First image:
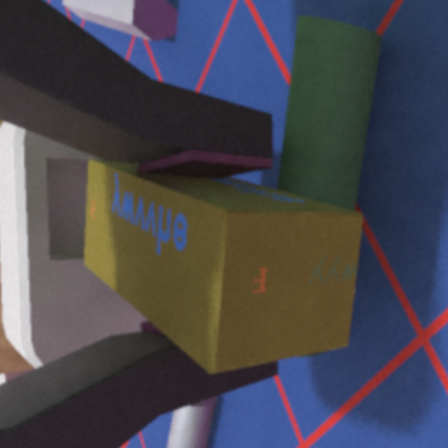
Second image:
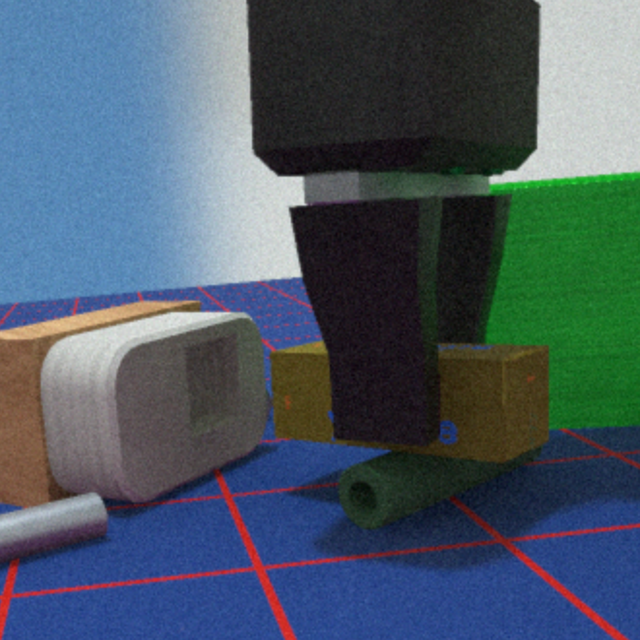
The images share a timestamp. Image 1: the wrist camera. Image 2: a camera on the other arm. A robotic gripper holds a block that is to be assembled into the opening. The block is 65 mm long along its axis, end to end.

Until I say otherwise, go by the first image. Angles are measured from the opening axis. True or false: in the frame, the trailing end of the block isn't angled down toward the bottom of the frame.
False
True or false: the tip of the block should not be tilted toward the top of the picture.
True
